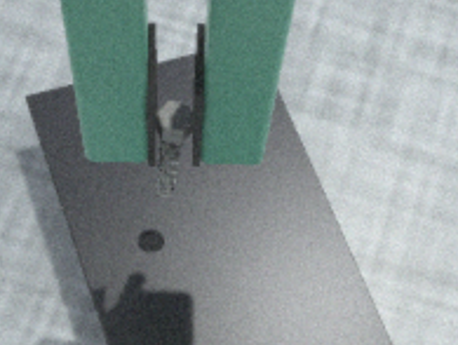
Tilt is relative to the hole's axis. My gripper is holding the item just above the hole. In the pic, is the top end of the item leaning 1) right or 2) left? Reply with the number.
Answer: 1
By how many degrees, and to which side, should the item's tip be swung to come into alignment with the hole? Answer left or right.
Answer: 4 degrees, right
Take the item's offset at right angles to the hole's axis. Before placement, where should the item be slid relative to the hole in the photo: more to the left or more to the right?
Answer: It should be slid more to the left.
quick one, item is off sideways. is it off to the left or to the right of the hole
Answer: to the right
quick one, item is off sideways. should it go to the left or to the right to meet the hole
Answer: to the left
